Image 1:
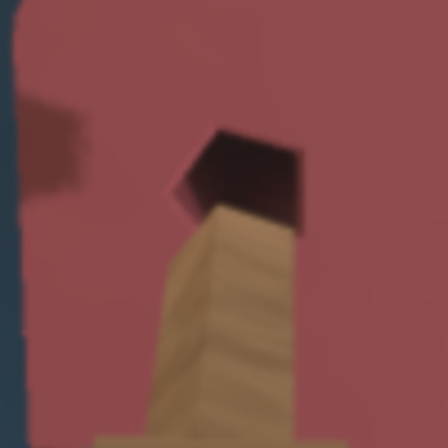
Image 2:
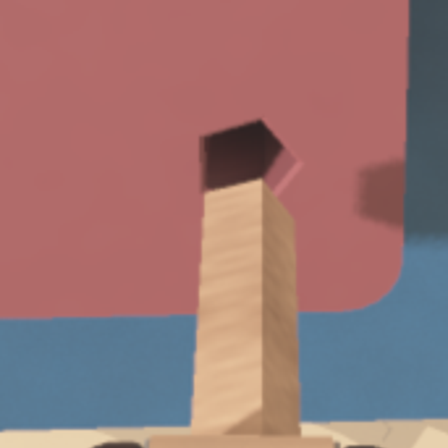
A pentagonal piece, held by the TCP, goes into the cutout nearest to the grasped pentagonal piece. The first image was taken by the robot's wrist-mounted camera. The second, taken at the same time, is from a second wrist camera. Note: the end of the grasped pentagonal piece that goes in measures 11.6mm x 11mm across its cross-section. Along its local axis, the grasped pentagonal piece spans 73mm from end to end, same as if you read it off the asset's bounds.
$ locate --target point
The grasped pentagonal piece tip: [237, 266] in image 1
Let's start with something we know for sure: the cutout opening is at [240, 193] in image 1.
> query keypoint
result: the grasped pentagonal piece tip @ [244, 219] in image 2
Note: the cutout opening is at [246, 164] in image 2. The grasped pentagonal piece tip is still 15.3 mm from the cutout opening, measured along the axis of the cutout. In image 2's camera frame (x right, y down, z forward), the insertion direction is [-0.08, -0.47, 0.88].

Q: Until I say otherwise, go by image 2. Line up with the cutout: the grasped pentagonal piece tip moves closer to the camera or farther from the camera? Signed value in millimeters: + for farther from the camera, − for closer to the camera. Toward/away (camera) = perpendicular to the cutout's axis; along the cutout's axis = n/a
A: 1.2
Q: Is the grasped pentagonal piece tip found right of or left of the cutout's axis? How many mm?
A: 0.0 mm
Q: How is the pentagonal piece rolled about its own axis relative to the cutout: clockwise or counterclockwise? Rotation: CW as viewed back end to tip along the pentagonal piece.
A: Clockwise
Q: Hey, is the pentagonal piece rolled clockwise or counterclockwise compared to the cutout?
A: Clockwise
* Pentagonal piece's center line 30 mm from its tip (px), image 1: [227, 413]
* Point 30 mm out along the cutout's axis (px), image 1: [234, 319]
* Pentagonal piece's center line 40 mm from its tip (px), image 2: [241, 427]
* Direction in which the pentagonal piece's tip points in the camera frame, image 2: [-0.09, -0.47, 0.88]
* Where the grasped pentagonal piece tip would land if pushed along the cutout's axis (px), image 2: [247, 156]
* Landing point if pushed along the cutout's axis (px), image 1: [240, 205]
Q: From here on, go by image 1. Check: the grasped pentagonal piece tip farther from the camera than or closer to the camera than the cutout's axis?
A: Farther
